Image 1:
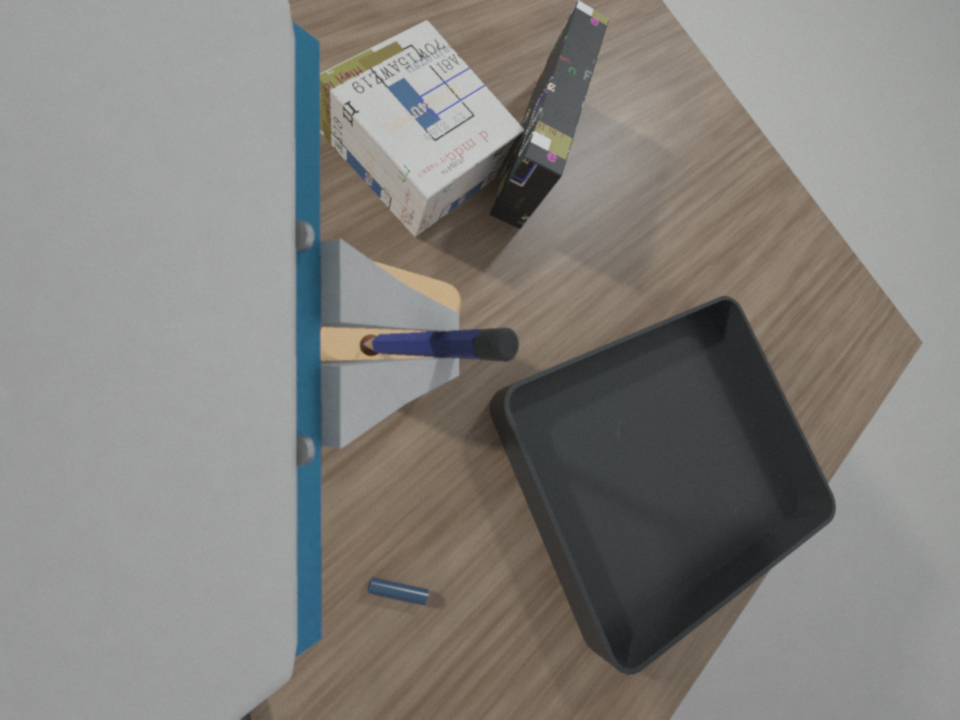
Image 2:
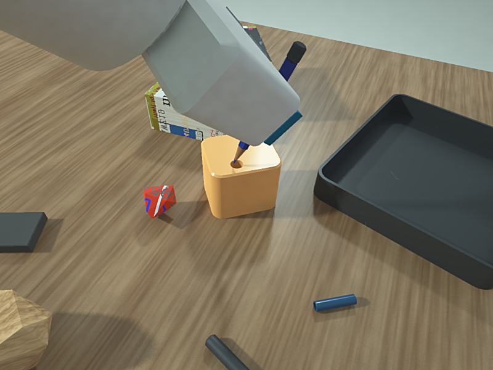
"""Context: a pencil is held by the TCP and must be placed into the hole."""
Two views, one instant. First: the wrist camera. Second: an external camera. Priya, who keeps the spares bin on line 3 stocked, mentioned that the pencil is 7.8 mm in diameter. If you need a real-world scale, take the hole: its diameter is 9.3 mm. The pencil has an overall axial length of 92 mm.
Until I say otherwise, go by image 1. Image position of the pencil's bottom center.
(364,344)

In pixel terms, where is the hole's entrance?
(371,345)

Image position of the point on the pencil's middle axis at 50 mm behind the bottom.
(421,344)

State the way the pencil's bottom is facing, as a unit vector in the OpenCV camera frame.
[-0.56, -0.02, 0.83]

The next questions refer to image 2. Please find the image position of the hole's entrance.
(236,164)

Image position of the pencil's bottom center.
(233,163)

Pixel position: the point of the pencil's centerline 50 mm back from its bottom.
(264,108)

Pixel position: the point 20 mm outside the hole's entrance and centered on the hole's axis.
(237,141)

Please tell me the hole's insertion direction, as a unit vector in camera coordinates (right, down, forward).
[-0.03, 0.69, 0.72]

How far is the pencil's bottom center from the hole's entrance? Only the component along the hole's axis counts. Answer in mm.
2 mm

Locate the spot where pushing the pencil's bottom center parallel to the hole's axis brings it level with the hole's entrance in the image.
(233,165)

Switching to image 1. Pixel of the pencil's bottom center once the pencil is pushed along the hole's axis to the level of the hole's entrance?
(364,345)

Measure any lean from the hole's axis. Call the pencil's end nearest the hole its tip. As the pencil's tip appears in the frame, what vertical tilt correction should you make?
Tip tilted down

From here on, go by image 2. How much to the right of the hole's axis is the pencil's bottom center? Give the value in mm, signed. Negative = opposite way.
-2
